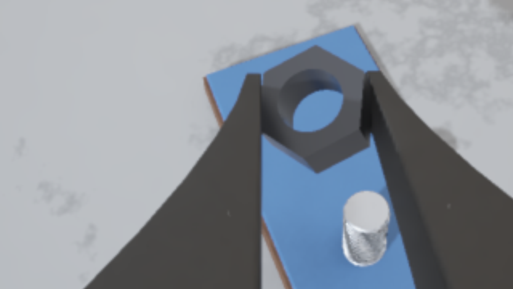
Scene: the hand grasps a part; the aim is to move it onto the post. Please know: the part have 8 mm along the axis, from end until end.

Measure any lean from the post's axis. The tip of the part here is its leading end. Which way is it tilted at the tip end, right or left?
right
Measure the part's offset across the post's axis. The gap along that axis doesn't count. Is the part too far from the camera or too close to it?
Too close to the camera, by 3.9 mm.
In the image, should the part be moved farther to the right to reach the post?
Yes
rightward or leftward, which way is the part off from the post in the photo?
leftward
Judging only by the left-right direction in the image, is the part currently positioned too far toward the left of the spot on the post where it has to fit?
Yes
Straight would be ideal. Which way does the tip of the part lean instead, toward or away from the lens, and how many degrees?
Away from the lens, 12°
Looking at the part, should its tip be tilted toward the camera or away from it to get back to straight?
toward
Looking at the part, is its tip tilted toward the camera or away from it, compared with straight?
away
